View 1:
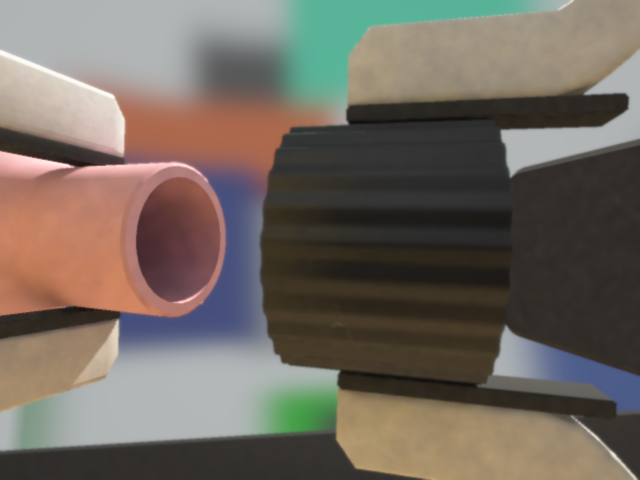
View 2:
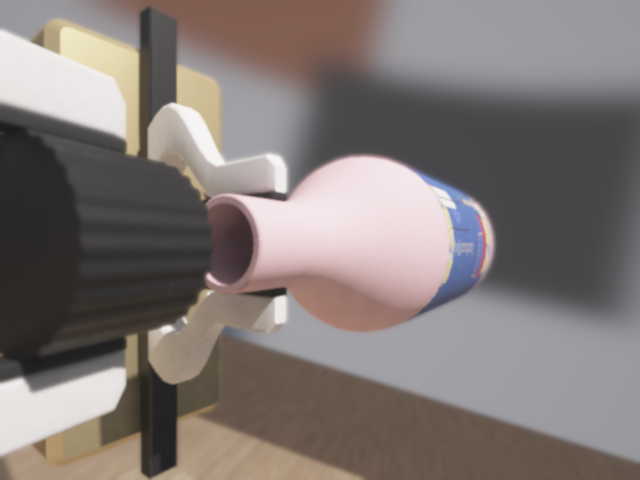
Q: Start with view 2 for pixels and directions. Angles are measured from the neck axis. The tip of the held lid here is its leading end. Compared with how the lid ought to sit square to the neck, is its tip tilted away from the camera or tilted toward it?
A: Away from the camera
